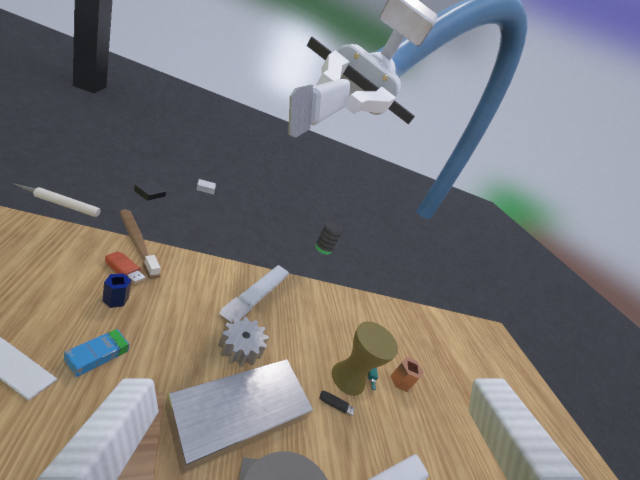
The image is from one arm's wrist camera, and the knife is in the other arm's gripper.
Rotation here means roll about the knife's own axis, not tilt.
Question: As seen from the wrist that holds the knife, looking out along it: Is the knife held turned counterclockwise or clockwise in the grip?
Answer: Clockwise
